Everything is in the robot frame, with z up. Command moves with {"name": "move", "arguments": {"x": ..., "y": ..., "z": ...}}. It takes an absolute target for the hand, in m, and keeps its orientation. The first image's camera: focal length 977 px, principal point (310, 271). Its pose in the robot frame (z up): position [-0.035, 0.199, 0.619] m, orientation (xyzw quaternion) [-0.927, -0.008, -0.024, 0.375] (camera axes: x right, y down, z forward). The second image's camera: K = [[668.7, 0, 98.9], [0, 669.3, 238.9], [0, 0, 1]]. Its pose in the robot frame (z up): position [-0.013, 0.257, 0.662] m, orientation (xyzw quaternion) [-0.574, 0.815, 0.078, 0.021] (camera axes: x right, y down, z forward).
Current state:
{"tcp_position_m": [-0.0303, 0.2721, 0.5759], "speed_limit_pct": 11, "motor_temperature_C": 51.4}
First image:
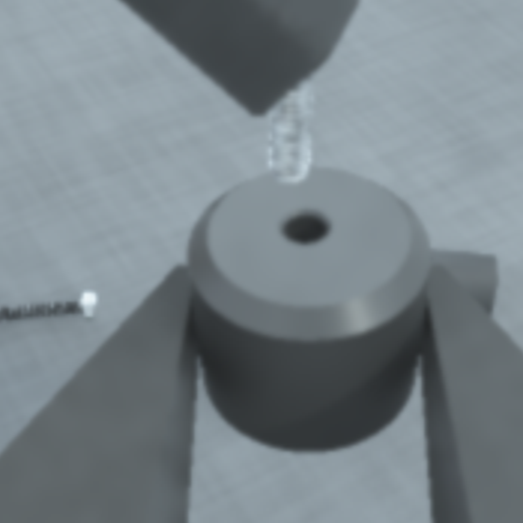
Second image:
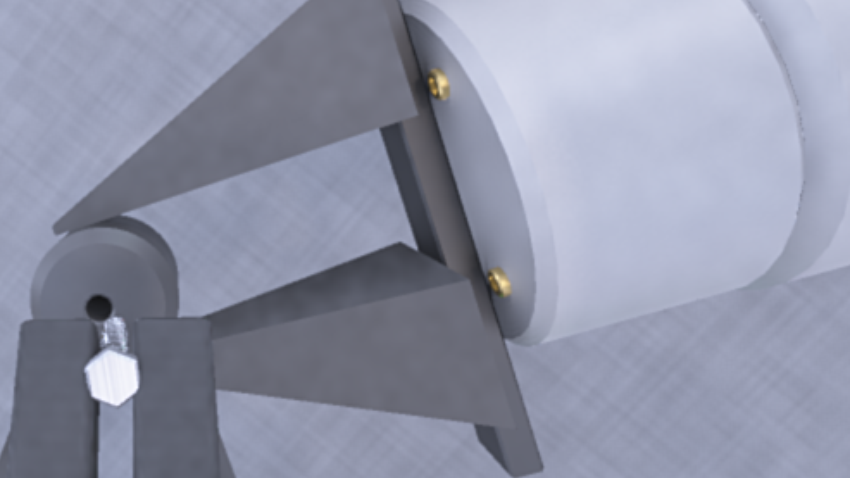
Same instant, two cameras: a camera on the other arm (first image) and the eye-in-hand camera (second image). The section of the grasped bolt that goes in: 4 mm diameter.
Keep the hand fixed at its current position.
{"name": "move", "arguments": {"x": -0.0303, "y": 0.2721, "z": 0.5759}}
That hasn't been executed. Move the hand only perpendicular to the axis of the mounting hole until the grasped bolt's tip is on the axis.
{"name": "move", "arguments": {"x": -0.0287, "y": 0.2757, "z": 0.5760}}
